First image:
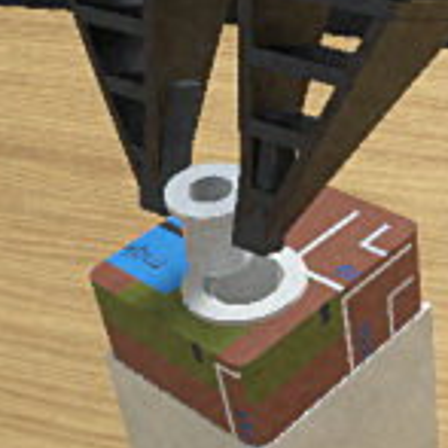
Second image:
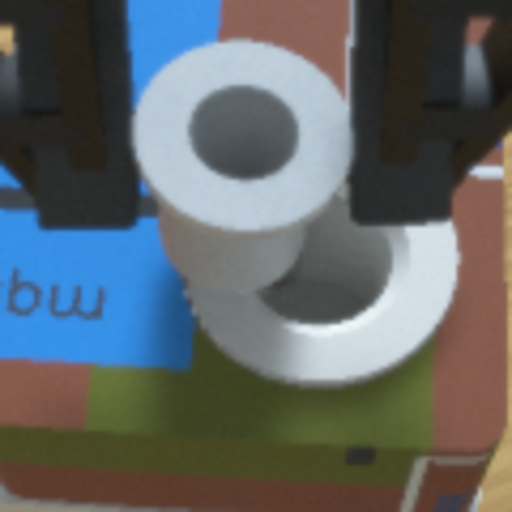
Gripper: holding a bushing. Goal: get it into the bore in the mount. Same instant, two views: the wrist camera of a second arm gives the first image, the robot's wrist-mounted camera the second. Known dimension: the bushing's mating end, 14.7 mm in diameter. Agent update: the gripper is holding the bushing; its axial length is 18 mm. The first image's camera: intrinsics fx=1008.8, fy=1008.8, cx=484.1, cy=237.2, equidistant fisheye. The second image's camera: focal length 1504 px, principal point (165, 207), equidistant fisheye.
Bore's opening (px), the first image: (243, 278)
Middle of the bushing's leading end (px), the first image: (219, 255)
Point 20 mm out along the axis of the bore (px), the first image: (229, 203)
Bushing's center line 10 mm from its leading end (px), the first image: (214, 220)
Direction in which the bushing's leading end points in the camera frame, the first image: [-0.05, 0.78, 0.62]
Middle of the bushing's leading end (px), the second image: (231, 226)
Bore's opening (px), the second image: (319, 251)
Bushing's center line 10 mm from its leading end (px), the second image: (238, 177)
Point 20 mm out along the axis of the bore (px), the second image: (327, 149)
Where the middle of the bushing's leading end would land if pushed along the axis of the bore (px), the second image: (231, 234)
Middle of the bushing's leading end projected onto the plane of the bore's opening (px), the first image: (220, 261)
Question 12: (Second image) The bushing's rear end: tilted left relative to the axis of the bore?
No
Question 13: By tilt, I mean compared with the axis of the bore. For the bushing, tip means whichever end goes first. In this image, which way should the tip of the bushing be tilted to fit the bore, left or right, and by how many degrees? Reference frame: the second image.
Right, 4.4 degrees
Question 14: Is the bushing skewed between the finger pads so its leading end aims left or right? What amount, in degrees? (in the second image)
4.4 deg left
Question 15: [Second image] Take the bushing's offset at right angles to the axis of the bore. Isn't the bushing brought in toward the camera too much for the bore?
No
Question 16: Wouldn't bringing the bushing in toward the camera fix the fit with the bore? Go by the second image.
Yes
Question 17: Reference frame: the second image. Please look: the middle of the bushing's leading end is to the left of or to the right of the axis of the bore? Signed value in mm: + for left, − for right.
8.9
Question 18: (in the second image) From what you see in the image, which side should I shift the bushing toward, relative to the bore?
The right
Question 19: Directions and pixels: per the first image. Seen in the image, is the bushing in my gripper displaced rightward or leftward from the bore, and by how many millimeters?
Leftward, 4.3 mm
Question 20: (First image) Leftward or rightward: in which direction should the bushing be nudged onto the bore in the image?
Rightward
